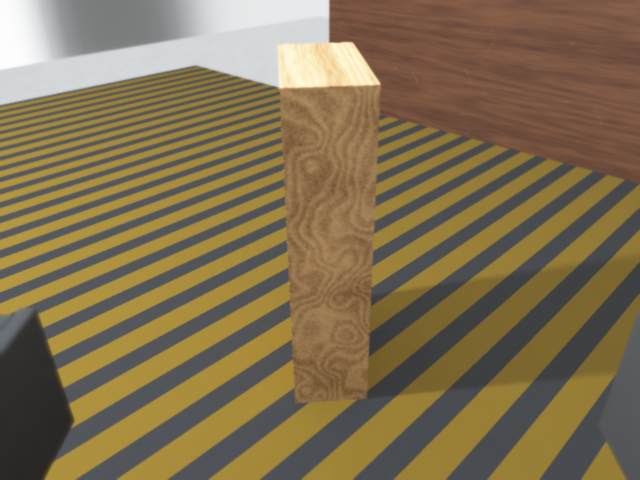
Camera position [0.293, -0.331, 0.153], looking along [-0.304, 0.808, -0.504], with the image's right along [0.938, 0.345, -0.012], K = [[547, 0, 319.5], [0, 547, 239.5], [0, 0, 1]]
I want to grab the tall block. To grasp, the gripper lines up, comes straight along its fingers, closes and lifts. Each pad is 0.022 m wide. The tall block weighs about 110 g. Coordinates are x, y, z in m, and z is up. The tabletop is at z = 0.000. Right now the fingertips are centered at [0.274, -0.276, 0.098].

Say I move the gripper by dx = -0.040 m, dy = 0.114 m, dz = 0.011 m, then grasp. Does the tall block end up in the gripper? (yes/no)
yes

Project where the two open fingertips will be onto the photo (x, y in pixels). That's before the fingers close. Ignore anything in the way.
[208, 78] and [453, 76]

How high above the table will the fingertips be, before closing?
0.109 m
